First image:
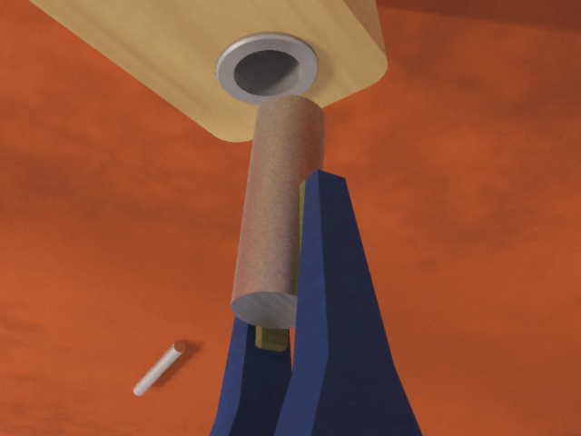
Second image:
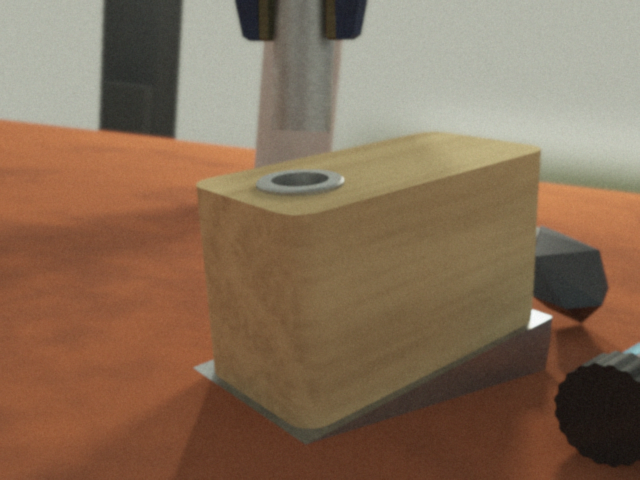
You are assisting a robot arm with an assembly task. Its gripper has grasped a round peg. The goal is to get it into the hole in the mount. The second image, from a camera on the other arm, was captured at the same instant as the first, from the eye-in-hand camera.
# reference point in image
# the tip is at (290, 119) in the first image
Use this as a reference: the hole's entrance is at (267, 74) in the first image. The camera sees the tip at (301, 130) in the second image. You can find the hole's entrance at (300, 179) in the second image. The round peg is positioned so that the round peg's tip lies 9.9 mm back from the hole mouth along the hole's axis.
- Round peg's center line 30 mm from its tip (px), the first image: (275, 289)
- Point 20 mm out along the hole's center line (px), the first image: (276, 177)
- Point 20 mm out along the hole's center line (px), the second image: (294, 73)
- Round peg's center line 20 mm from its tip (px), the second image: (304, 18)
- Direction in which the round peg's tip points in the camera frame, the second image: [-0.04, 0.99, 0.16]
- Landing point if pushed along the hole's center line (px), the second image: (303, 182)
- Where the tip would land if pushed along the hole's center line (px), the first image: (285, 71)
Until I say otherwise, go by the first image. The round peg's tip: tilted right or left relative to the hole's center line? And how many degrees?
Right, 9°
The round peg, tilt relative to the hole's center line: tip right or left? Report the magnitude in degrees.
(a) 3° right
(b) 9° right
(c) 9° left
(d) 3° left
b
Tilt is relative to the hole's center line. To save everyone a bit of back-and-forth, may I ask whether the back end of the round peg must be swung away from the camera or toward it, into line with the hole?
Away
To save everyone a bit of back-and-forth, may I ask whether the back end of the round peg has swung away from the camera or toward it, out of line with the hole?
Toward
